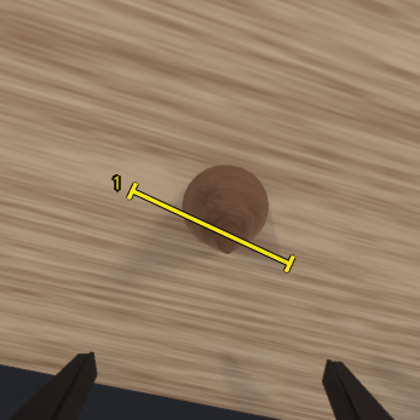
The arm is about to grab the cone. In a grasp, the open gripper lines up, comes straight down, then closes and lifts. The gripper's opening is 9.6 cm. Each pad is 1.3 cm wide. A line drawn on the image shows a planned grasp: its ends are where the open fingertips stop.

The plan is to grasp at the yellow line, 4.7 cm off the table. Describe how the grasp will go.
It's held firmly, and lifts cleanly.
